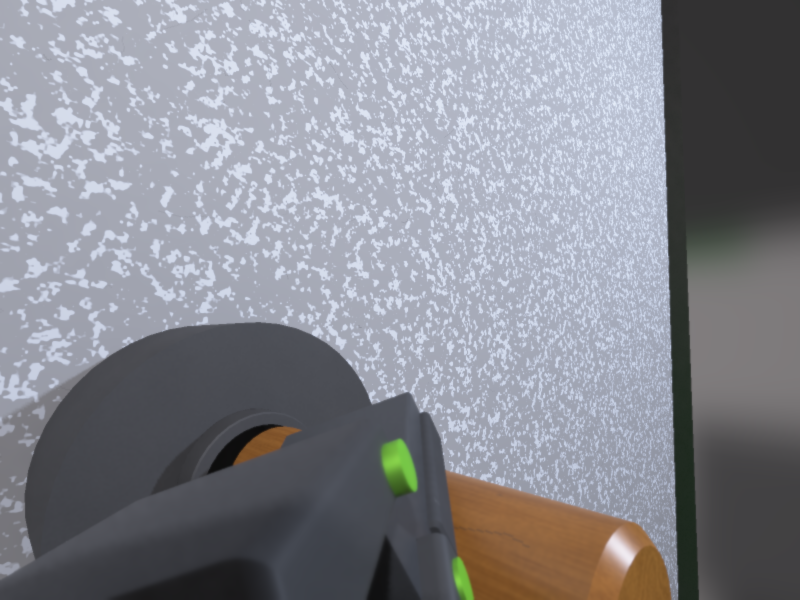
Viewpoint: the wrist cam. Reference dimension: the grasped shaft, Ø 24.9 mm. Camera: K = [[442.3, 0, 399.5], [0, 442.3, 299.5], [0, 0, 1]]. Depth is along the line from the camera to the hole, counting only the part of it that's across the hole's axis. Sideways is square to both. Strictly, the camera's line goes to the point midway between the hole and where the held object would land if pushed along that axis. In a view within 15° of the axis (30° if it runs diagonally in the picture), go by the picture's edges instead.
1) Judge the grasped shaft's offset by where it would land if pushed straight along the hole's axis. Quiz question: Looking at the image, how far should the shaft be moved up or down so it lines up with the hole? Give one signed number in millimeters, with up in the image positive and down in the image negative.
-3 mm
